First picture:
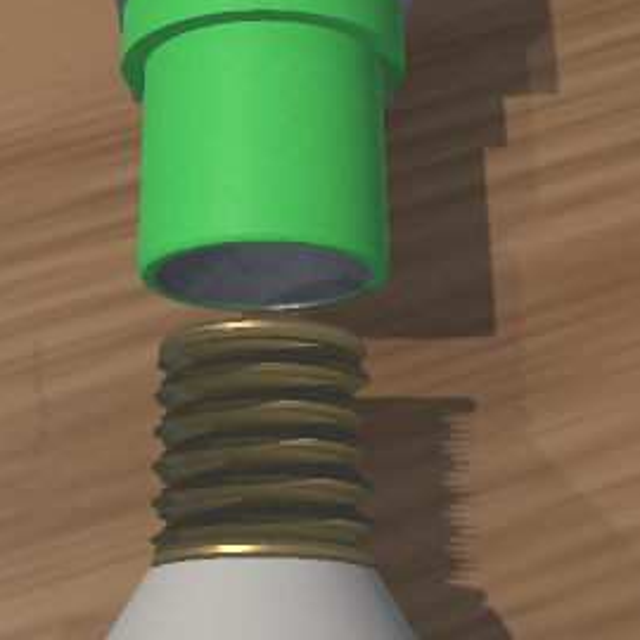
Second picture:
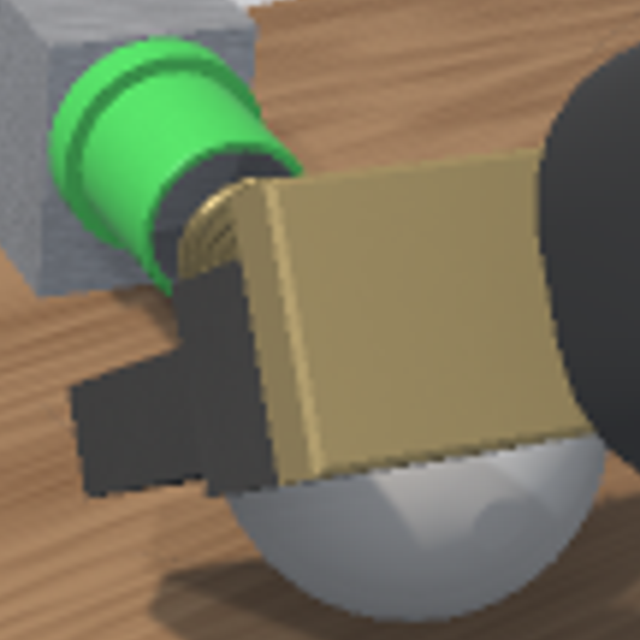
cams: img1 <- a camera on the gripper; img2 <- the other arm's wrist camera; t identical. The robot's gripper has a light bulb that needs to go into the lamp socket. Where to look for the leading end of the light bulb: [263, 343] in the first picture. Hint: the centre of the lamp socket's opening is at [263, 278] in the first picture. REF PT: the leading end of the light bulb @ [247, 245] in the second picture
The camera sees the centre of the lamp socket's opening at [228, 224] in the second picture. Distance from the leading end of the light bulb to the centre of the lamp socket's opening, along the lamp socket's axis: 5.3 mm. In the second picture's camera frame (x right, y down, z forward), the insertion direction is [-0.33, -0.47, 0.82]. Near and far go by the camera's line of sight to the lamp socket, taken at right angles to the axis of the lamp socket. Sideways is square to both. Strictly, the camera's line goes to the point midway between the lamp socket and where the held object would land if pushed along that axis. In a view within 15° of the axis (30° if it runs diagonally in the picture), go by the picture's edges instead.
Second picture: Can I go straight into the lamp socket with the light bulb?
Yes. It's lined up and straight, so guide it straight in.
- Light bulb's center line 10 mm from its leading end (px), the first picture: [262, 475]
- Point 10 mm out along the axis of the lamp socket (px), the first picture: [263, 405]
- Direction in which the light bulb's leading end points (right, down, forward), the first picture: [0.01, -0.88, 0.48]
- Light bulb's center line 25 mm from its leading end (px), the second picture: [347, 355]
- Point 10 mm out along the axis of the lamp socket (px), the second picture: [265, 265]
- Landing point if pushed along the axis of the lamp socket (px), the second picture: [227, 223]
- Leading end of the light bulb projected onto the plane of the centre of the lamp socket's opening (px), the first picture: [263, 278]
